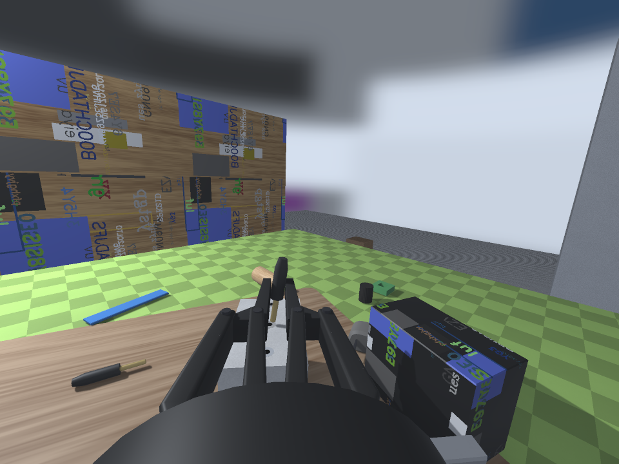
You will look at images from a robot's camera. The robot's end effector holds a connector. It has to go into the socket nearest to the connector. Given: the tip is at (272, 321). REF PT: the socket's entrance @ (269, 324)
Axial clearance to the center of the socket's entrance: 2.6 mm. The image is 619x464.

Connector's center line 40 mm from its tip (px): (281, 267)
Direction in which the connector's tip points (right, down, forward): [-0.17, 0.97, 0.17]
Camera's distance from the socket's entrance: 19.1 cm
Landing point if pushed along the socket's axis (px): (272, 324)
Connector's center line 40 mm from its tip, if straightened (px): (273, 267)

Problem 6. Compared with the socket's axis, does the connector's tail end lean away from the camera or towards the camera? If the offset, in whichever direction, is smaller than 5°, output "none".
none

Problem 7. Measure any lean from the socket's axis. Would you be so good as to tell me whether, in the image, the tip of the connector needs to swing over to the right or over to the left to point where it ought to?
It needs to swing 8.0° over to the right.

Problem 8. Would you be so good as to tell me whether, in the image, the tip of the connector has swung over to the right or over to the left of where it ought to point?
It has swung 8.0° over to the left.
